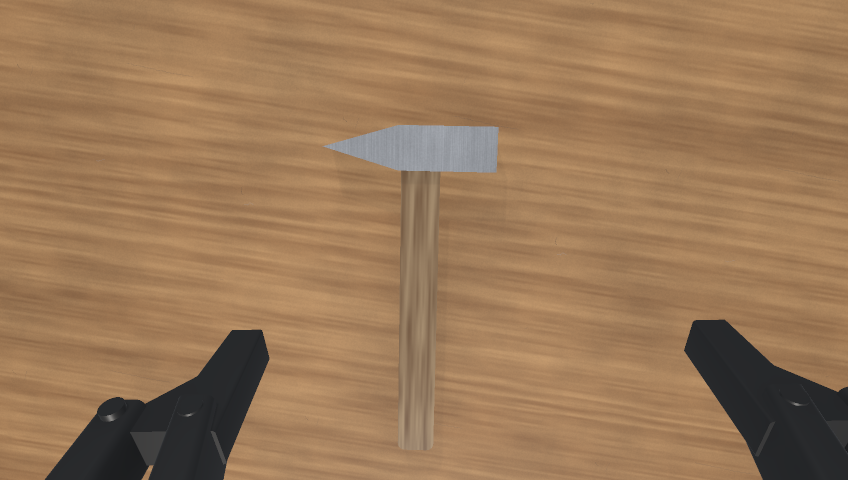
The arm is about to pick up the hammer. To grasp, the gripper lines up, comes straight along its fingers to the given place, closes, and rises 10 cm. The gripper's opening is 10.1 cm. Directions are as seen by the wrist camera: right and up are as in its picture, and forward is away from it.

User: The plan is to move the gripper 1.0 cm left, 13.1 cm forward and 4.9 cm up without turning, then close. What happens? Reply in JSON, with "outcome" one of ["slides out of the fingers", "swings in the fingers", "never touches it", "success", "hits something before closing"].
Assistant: {"outcome": "success"}

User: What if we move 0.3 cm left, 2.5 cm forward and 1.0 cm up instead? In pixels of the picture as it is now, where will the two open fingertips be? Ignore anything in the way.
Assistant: (282, 290) and (628, 282)
